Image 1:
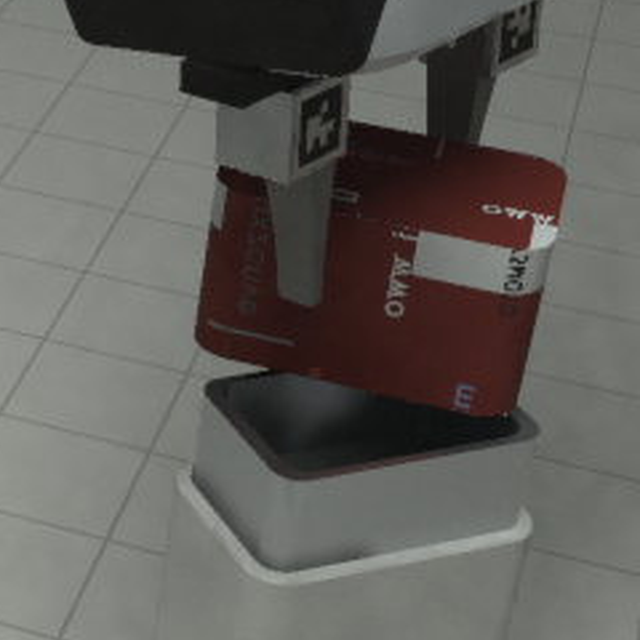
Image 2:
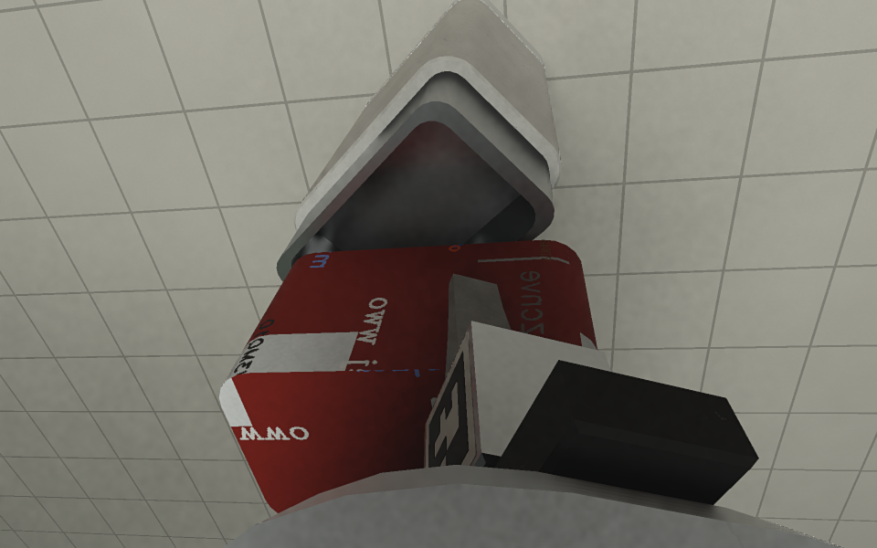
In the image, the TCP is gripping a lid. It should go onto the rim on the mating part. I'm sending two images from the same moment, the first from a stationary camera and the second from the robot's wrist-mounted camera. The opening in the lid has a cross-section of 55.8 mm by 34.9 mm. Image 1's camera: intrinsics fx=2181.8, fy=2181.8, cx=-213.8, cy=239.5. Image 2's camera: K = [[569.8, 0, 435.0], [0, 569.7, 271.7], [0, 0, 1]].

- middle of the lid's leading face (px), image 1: (362, 335)
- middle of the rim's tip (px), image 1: (370, 408)
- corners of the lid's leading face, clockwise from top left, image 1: (229, 256), (534, 321), (512, 425), (185, 350)
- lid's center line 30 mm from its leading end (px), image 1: (388, 197)
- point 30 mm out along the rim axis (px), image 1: (397, 269)
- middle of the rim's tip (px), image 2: (406, 244)
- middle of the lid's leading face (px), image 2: (438, 323)
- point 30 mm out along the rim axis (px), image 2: (378, 339)
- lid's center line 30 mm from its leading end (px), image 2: (419, 434)
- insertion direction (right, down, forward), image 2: [0.11, -0.55, 0.83]
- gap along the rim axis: 5 mm
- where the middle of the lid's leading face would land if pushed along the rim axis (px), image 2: (440, 309)
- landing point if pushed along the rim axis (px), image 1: (358, 357)

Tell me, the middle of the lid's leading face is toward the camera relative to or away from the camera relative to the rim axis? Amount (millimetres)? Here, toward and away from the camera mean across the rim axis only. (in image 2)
away, 15 mm

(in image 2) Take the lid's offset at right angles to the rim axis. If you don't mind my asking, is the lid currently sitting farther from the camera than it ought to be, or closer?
farther

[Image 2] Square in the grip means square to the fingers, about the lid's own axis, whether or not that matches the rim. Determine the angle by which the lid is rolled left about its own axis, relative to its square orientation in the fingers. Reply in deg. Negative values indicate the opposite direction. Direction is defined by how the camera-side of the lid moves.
24

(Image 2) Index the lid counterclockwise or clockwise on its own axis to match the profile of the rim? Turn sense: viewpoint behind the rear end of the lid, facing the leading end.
counterclockwise

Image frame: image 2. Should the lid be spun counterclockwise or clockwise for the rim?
Counterclockwise

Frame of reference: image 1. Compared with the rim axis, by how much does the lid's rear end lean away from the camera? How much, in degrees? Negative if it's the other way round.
0
